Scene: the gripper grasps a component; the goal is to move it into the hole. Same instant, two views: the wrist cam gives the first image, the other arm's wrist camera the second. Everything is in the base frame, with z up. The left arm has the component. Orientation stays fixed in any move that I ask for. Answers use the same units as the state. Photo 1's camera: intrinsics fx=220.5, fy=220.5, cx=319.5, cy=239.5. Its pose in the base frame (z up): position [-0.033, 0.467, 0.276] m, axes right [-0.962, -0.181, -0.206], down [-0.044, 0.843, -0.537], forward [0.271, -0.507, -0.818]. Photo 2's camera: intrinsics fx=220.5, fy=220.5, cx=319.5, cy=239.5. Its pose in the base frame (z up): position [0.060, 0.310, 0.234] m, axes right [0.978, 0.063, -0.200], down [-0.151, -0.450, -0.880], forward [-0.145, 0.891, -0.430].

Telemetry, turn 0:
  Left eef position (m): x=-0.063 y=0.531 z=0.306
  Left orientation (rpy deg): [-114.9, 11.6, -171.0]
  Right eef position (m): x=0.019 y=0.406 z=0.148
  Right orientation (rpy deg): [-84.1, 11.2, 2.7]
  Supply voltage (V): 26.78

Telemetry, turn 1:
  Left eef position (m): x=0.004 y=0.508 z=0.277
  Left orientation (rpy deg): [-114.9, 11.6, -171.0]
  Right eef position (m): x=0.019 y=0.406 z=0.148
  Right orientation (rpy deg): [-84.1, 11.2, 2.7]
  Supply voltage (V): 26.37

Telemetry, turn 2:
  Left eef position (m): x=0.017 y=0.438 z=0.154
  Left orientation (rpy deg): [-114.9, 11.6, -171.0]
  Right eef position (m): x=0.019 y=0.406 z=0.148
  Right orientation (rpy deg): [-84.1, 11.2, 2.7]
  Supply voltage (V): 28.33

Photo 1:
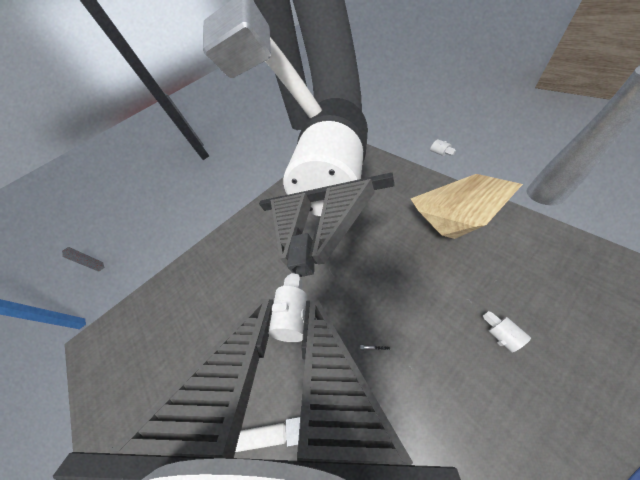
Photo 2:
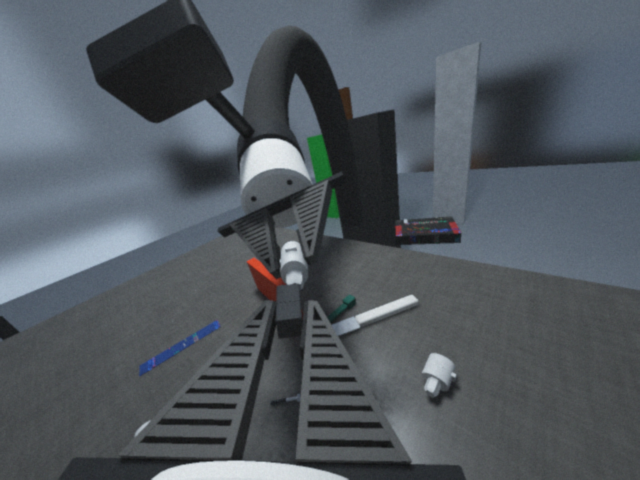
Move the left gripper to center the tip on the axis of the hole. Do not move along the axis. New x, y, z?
x=0.013 y=0.437 z=0.154
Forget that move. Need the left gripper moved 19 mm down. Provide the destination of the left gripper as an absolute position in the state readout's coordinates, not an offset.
x=0.017 y=0.438 z=0.135
